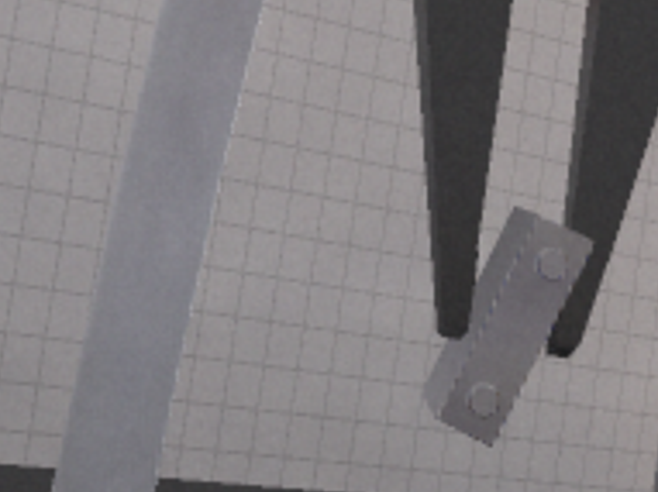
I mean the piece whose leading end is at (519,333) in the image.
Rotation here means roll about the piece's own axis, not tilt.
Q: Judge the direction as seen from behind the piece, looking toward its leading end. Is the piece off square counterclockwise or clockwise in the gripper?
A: counterclockwise
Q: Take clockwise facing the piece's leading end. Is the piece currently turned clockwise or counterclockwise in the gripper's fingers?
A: clockwise
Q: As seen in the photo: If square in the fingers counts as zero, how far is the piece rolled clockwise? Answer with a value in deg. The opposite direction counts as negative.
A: 17
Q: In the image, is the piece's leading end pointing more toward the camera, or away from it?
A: toward
